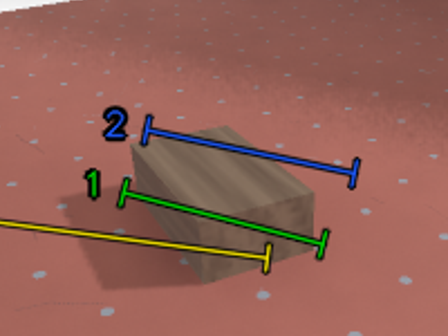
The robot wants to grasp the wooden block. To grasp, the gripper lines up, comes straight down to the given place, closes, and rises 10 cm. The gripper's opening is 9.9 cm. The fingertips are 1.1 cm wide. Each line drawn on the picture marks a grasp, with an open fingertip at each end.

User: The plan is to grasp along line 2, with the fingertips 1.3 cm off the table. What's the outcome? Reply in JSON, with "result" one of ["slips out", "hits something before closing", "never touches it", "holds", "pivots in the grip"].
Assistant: {"result": "slips out"}
